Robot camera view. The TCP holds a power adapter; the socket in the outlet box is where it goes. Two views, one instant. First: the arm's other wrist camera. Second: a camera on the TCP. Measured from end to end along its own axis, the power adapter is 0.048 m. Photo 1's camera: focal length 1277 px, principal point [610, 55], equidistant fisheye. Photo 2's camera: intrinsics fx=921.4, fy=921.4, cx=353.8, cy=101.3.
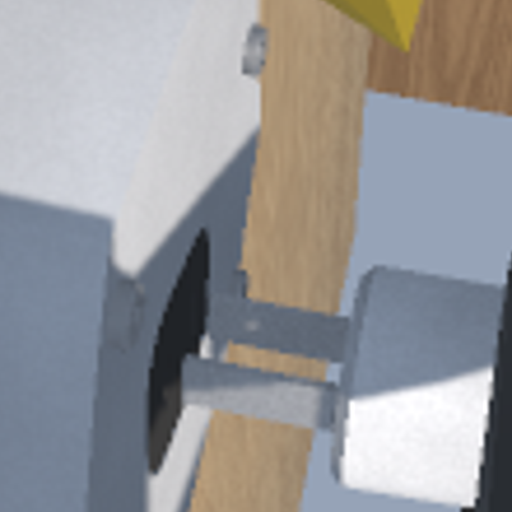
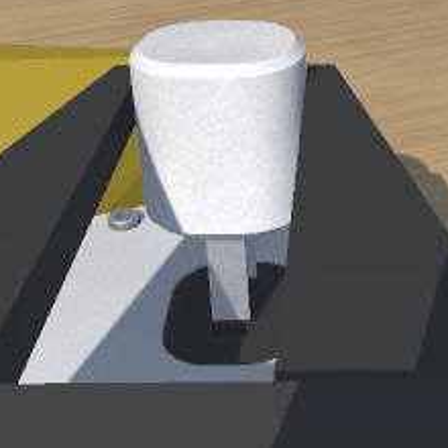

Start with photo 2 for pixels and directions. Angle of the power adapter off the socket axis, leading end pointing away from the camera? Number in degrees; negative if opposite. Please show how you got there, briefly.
If it were straight, the power adapter would be seen about 55° from end-on
It's seen about 55° from end-on
Its rear end leans 55 - 55 = 0°
Answer: 0
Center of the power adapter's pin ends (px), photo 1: [195, 345]
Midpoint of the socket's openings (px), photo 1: [180, 349]
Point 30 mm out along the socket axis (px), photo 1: [425, 395]
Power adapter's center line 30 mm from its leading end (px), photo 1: [439, 390]
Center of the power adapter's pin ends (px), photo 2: [235, 297]
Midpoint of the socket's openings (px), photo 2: [236, 308]
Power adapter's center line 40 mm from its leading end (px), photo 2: [221, 89]
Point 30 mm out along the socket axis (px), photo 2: [225, 157]
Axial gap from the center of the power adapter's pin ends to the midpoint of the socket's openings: 1.6 mm
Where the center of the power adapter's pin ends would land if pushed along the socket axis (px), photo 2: [236, 304]
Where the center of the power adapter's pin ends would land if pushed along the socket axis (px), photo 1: [182, 342]
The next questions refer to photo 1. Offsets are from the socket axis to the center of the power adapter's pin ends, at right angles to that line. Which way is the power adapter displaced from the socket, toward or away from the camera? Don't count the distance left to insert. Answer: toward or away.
away
